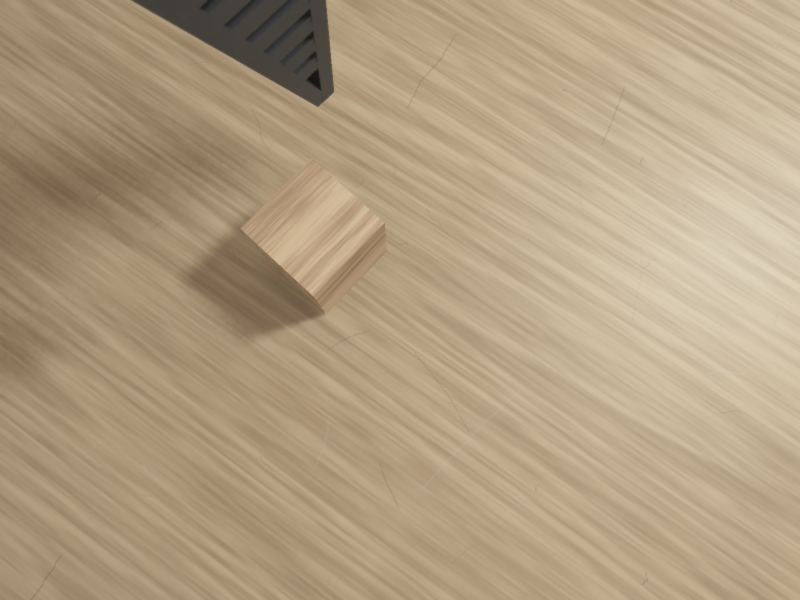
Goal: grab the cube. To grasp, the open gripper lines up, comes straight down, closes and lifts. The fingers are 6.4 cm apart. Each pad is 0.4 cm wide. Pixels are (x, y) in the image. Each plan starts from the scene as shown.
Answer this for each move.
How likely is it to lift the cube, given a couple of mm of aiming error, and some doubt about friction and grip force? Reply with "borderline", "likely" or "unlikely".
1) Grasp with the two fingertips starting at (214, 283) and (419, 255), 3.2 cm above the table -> unlikely
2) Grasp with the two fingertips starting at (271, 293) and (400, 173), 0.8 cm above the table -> likely
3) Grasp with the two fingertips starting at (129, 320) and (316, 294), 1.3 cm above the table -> unlikely
